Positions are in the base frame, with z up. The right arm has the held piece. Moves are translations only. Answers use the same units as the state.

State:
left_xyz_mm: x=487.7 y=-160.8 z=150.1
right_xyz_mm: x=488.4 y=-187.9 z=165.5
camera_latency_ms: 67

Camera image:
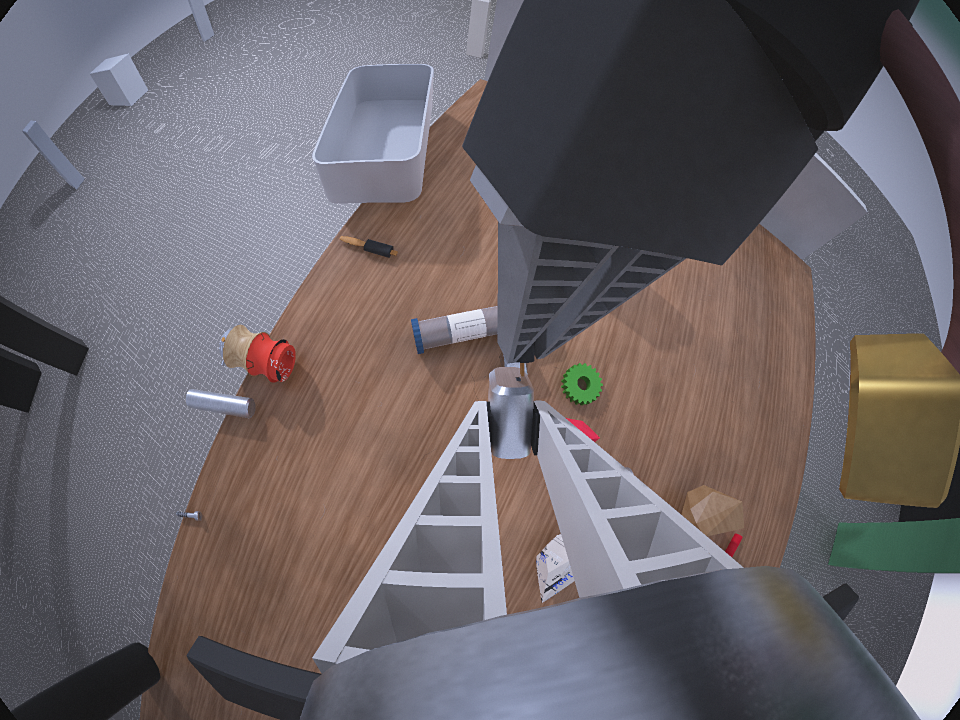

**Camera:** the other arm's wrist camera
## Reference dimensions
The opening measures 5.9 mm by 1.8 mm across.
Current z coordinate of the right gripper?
165.5
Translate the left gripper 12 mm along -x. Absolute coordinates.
x=475.7 y=-160.8 z=150.1
